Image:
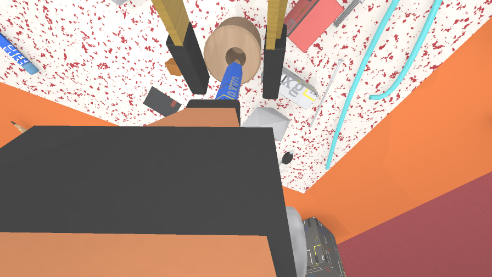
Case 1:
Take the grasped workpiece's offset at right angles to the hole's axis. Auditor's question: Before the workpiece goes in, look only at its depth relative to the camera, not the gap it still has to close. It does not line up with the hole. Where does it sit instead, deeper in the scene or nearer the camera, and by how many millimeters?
Nearer the camera, 7.9 mm
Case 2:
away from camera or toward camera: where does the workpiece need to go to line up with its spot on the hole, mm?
away from camera, 7.9 mm
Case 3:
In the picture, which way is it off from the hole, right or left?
right
